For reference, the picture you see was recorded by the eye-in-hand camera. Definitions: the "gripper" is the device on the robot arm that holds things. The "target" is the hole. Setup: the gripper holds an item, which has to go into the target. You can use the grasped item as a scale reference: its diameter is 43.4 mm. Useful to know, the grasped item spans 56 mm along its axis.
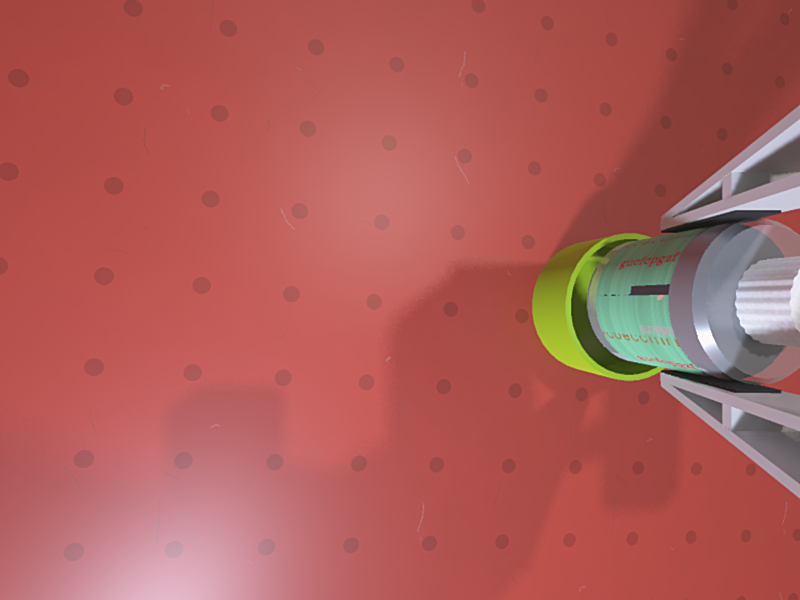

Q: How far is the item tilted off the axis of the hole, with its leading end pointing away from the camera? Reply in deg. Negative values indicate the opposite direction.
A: 0
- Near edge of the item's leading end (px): [588, 300]
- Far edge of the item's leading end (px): [681, 301]
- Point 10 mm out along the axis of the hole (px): [653, 307]
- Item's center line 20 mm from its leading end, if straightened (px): [685, 301]
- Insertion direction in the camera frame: [-0.20, 0.00, 0.98]
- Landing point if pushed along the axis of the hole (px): [631, 301]
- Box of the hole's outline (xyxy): [571, 239, 688, 374]
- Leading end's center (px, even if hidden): [636, 301]
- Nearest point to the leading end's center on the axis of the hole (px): [636, 307]
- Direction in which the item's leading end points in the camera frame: [-0.20, 0.00, 0.98]
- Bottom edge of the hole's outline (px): [631, 374]
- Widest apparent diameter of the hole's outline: 136 px
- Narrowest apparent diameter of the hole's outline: 117 px
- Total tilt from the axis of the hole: 0°
